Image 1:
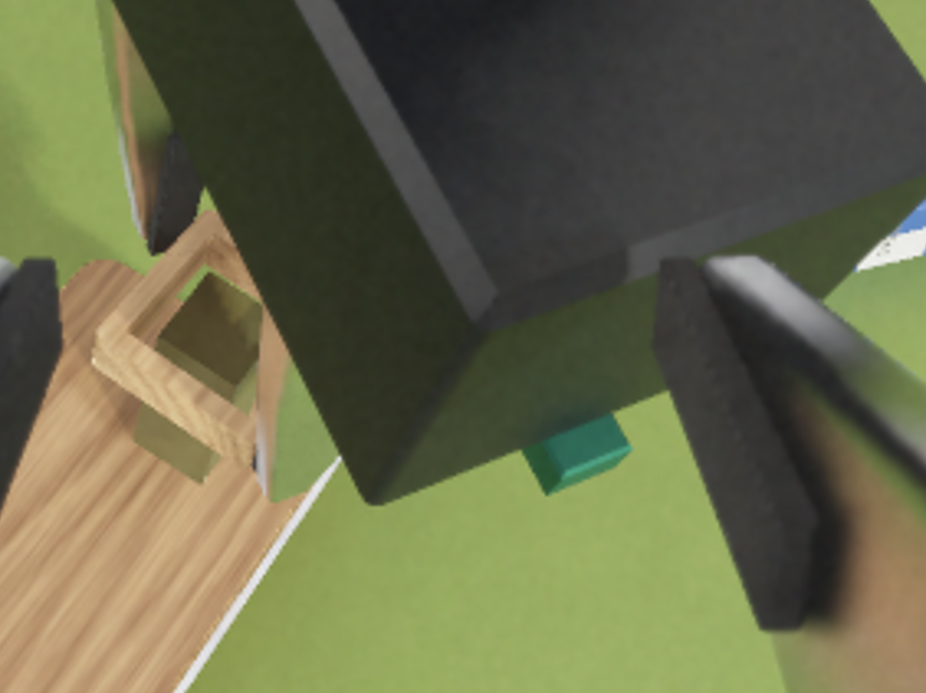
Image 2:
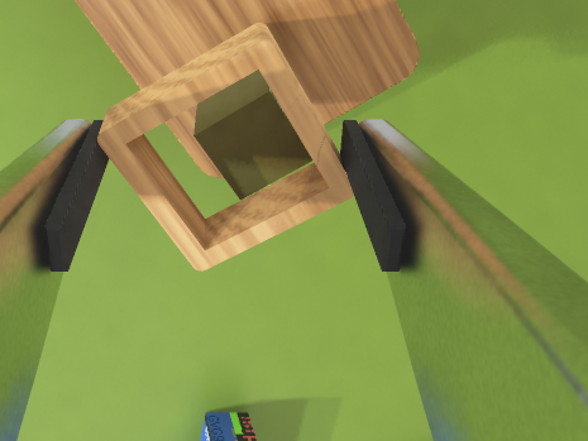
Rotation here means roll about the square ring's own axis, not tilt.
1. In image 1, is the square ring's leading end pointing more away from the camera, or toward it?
Away
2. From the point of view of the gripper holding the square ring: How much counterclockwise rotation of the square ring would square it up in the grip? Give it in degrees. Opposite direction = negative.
-31
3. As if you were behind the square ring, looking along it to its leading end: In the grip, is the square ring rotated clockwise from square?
No
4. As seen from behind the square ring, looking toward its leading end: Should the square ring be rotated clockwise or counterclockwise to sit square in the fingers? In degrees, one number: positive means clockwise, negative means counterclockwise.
31
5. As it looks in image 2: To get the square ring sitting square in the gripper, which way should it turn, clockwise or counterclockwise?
Clockwise
